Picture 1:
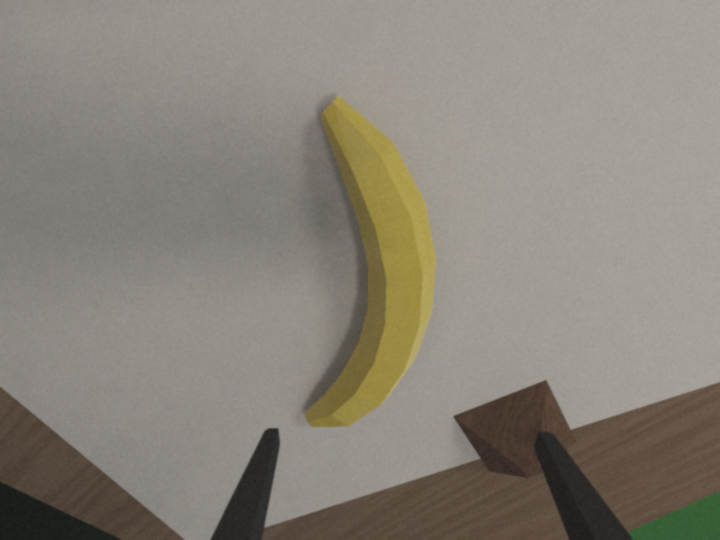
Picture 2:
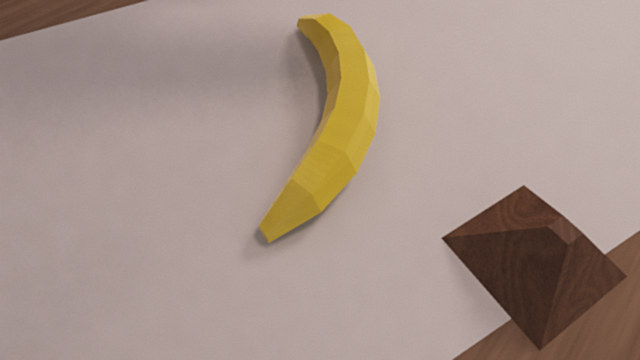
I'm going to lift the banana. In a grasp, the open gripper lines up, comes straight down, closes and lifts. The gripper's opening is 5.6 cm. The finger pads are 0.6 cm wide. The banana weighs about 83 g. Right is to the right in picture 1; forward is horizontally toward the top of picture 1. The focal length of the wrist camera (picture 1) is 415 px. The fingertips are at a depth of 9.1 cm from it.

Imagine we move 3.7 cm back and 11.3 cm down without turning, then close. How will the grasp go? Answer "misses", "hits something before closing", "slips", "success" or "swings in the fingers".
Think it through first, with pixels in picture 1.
Open fingertips: [326, 302] and [437, 304]
Their height above the table: 0.4 cm
Way in: clear.
The fingers overlap it by 2.3 cm from their tips.
Width at the pads: 3.2 cm
Once gripped, the pads press on it about 5° from head-on.
Weight: about 83 g
Center of mass: [380, 306], 1.4 cm horizontally from the middle of where it's gripped
The pads can hold that.
Answer: success

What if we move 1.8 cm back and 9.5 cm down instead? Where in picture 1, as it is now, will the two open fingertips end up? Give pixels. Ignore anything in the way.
[321, 289] and [448, 291]

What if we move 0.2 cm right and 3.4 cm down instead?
[306, 340] and [499, 343]
